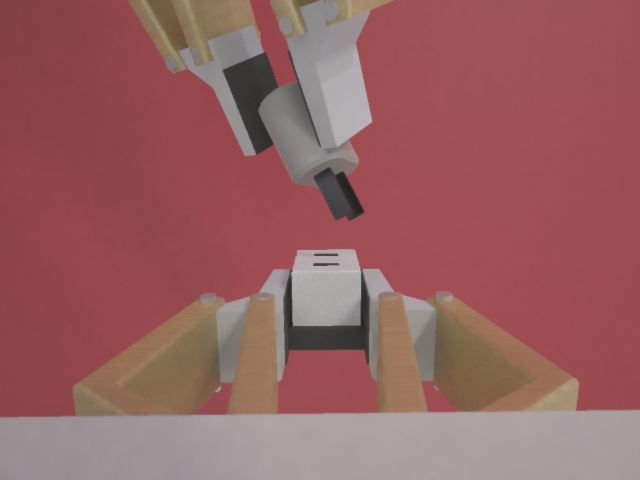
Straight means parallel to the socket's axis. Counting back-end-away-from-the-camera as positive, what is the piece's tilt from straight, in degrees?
21 degrees
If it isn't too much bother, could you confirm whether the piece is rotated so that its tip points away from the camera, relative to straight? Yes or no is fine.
No
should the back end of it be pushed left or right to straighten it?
right
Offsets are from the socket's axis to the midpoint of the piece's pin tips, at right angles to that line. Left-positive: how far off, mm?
-8 mm
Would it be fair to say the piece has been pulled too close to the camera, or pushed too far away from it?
pushed
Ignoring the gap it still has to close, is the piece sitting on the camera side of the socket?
No
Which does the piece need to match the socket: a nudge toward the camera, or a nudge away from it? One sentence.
It needs a nudge toward the camera.
